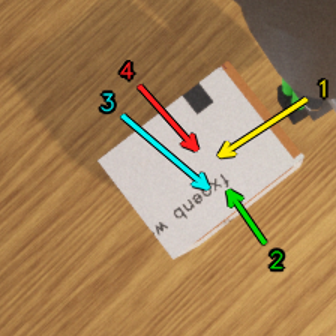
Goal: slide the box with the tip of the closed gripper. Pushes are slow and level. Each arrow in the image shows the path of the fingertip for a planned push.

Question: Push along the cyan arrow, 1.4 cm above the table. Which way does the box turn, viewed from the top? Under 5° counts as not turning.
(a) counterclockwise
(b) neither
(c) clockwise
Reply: a
